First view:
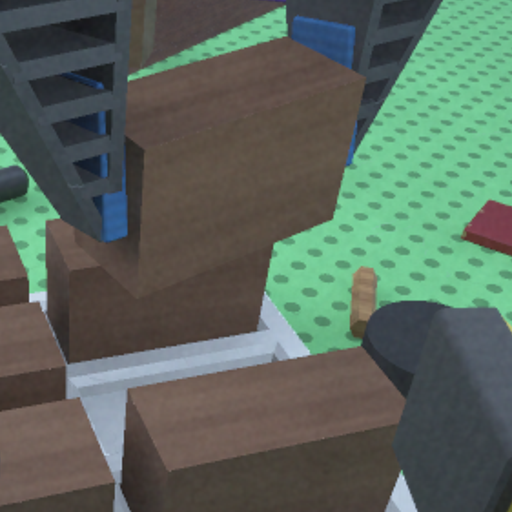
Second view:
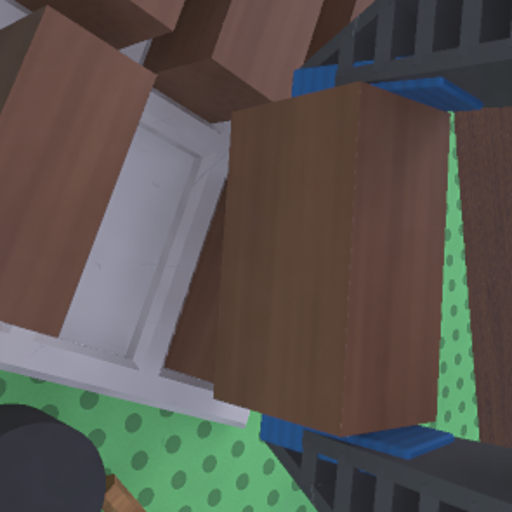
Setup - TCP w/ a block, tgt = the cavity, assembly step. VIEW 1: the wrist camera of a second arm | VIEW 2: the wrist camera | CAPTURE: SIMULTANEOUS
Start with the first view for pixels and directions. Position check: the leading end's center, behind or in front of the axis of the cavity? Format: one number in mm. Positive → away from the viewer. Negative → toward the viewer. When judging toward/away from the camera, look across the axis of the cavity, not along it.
6.1

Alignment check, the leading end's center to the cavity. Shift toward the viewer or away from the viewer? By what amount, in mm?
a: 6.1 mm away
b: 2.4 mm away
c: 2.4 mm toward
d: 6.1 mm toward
d

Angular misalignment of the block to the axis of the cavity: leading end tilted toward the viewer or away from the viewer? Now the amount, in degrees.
Away, 3°

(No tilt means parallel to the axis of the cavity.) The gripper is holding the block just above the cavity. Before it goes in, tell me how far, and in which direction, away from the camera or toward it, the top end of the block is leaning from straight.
3 degrees, toward the camera

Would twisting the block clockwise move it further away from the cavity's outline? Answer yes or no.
No
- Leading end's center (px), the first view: (205, 230)
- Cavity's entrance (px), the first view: (196, 394)
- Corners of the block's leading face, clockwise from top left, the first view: (74, 241), (263, 173), (332, 219), (136, 299)
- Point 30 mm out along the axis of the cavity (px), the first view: (210, 297)
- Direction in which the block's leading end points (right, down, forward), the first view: [-0.01, 0.70, 0.71]
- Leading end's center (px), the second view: (270, 257)
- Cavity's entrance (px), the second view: (132, 237)
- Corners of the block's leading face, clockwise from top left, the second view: (231, 112), (321, 135), (306, 390), (212, 398)
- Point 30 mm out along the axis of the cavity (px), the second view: (205, 242)
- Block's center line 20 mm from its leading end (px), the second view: (342, 259)
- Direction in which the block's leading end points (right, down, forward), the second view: [-0.67, 0.00, 0.74]
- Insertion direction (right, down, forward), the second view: [-0.68, -0.04, 0.73]
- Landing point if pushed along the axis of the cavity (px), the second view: (155, 247)
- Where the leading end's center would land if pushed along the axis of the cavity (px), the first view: (186, 377)

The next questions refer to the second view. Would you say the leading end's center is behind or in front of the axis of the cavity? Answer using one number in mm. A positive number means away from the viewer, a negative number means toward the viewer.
6.5

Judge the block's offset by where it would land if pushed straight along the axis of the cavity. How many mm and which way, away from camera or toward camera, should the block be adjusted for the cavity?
6.5 mm toward the camera.
